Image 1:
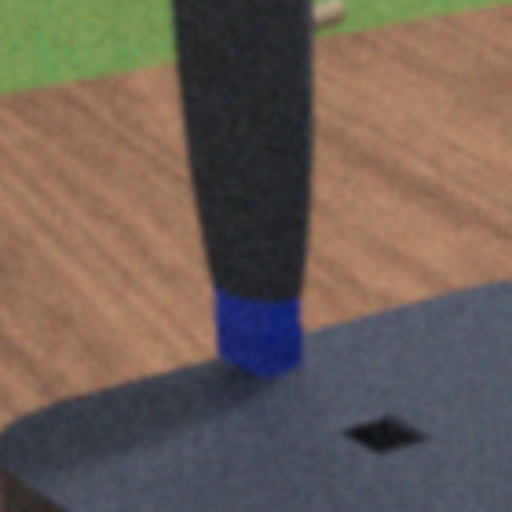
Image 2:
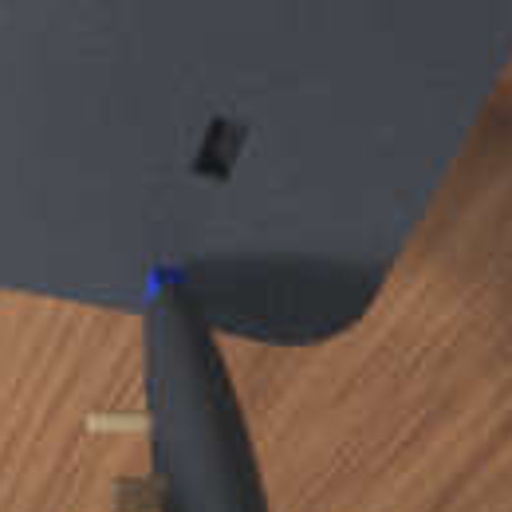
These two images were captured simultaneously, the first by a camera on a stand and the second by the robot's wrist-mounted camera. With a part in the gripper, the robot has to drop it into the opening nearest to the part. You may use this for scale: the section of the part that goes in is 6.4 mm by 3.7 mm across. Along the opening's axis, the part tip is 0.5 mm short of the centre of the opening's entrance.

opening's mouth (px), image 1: [380, 432]
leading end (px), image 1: [260, 360]
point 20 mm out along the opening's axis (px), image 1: [358, 178]
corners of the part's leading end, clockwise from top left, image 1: [216, 356], [251, 342], [304, 364], [269, 379]
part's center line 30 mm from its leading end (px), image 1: [241, 5]
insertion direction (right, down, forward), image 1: [0.09, 0.97, 0.24]
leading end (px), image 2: [164, 290]
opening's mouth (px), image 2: [222, 151]
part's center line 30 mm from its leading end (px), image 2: [197, 440]
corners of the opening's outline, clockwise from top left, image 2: [215, 118], [252, 129], [229, 182], [193, 172]
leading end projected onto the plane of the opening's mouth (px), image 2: [163, 288]
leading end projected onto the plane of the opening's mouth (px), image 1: [261, 365]
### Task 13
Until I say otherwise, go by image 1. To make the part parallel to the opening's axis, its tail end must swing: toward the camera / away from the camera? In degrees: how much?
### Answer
away, 4.7°
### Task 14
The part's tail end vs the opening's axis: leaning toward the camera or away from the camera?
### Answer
toward
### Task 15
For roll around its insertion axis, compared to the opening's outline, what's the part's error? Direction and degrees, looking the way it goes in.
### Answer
Counterclockwise 11.5°
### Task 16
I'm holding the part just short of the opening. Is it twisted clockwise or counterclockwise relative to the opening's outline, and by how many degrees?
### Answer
Counterclockwise, 11.5 degrees.
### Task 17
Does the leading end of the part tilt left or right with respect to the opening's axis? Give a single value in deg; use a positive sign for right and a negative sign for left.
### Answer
-2.3
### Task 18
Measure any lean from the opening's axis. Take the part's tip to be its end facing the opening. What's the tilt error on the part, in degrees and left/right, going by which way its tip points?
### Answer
2.3° left
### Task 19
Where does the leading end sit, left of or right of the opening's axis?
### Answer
left
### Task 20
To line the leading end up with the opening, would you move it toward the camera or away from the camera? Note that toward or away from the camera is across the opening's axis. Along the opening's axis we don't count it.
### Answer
toward
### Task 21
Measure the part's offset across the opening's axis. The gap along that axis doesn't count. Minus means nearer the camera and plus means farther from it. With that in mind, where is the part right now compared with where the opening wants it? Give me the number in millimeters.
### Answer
+16.9 mm
